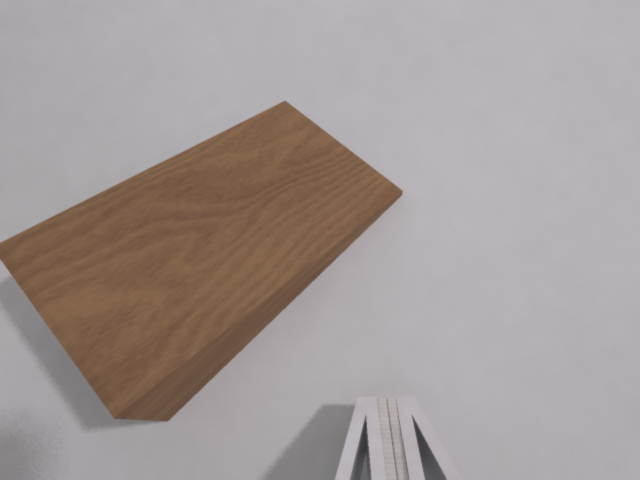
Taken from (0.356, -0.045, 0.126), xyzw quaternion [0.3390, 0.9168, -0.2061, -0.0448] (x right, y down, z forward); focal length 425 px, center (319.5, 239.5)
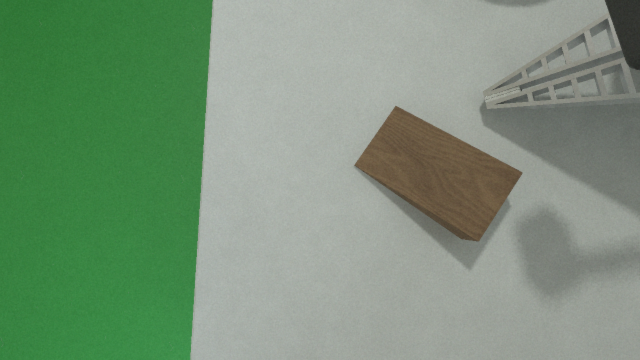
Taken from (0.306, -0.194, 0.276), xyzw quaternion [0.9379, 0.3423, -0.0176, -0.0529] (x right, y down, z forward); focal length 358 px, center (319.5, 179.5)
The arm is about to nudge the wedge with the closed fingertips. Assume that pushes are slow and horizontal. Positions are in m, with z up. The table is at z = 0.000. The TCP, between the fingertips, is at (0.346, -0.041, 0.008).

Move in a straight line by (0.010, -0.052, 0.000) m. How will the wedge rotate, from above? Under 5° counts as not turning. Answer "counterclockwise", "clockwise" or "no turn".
no turn

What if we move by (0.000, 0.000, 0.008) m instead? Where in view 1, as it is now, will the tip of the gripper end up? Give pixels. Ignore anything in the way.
(388, 414)

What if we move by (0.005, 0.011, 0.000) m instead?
(400, 467)

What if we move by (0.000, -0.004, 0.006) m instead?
(375, 400)
